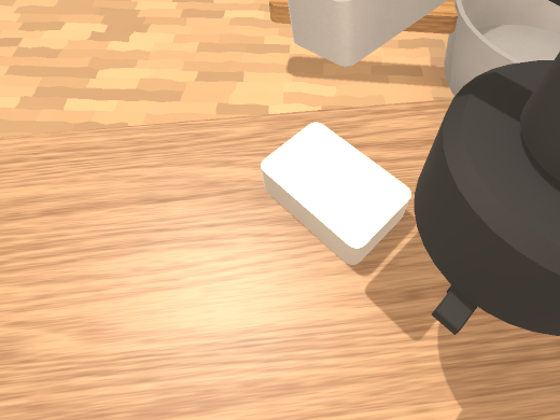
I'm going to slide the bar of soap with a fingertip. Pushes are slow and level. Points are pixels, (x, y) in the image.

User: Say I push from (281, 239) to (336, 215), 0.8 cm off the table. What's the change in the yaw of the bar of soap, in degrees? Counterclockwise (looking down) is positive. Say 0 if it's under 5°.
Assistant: 20
